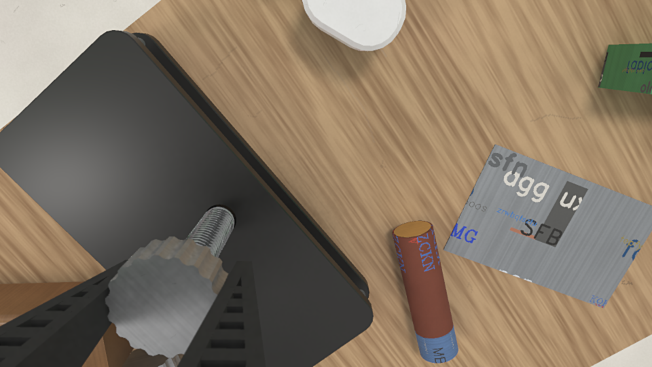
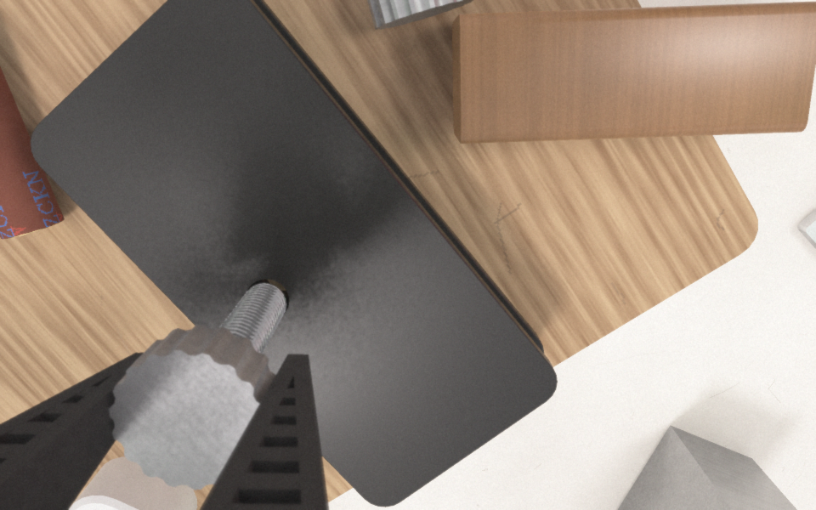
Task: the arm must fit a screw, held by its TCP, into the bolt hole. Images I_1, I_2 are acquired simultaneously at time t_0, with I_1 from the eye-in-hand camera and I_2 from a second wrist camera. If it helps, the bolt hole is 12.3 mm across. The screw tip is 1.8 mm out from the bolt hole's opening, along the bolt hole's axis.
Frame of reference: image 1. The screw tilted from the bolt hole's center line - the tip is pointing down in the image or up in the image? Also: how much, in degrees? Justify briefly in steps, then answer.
Tip at (219, 221)
50 mm back along its center line: (177, 285)
If it were straight, that would be at (177, 285)
The difference has a component of 0.0 px up in the image
At about 3.32 px/mm, that's 0.0 / 3.32 = 0.0 mm
Its rear end leans asin(0.0 / 50) = 0° that way
So: 0°
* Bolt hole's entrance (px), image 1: (220, 219)
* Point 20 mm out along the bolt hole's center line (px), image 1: (206, 240)
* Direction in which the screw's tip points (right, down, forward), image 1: [0.00, -0.27, 0.96]
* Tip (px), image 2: (265, 302)
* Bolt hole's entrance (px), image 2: (267, 299)
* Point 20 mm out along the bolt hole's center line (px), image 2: (249, 328)
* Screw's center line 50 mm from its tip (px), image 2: (207, 391)
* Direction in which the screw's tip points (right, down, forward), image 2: [0.01, -0.27, 0.96]
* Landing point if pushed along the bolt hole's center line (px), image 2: (267, 300)
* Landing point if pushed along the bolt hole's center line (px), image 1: (220, 219)
